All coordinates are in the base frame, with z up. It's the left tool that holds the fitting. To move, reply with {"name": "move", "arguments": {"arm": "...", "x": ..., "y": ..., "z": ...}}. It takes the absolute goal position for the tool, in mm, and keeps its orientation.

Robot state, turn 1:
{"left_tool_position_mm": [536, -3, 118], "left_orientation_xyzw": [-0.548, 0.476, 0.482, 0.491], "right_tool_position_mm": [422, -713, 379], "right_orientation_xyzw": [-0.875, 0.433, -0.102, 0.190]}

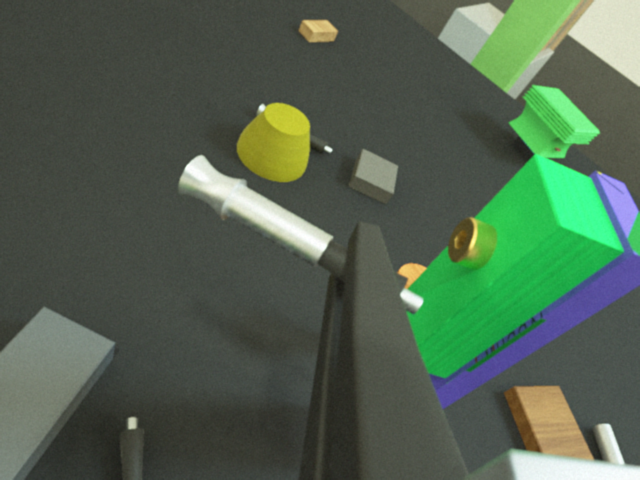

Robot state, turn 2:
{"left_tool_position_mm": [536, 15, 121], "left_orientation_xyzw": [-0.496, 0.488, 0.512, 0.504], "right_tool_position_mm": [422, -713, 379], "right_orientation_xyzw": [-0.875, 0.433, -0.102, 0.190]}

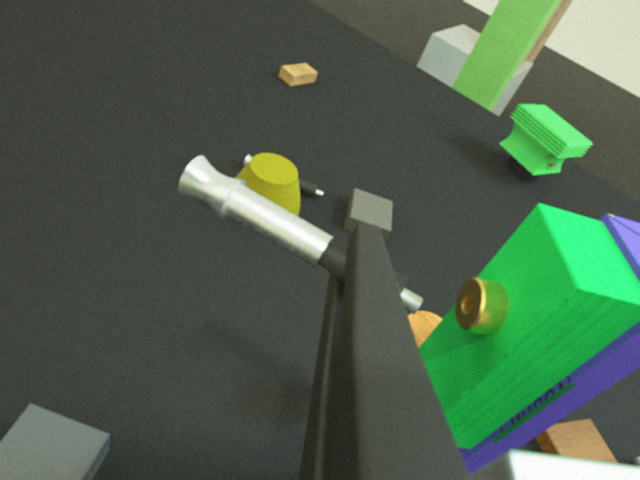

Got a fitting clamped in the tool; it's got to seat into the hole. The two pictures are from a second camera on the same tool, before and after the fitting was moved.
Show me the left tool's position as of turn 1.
[536, -3, 118]
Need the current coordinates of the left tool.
[536, 15, 121]
